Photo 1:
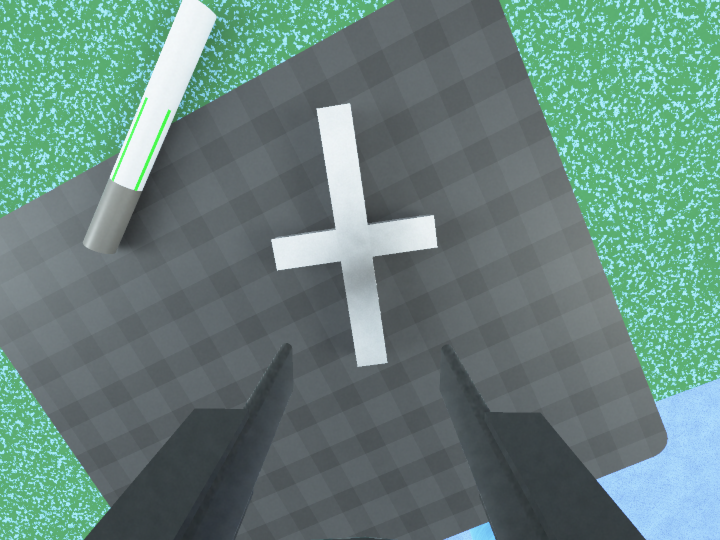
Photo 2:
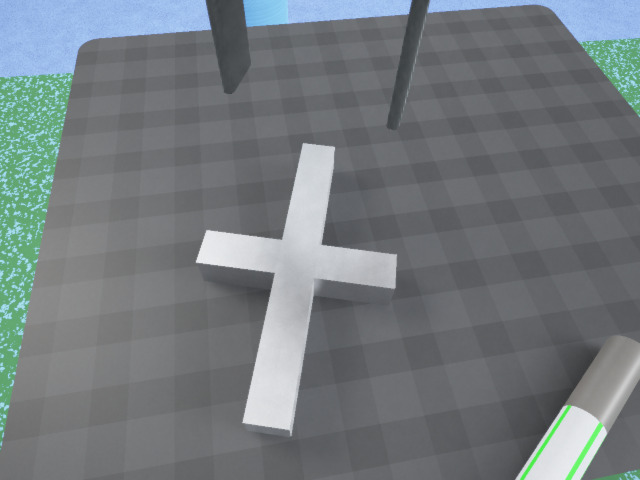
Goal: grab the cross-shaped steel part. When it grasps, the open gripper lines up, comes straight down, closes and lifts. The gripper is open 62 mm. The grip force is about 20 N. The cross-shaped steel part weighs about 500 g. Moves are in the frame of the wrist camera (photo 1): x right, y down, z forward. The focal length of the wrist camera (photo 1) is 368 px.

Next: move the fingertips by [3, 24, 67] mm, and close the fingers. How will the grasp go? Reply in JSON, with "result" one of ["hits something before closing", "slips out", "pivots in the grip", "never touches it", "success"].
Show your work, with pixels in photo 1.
Open fingertips: [318, 378] and [420, 379]
Their height above the table: 6 mm
Way in: clear.
Between the pads: nothing. They close 2 mm to the side of it.
Answer: {"result": "never touches it"}
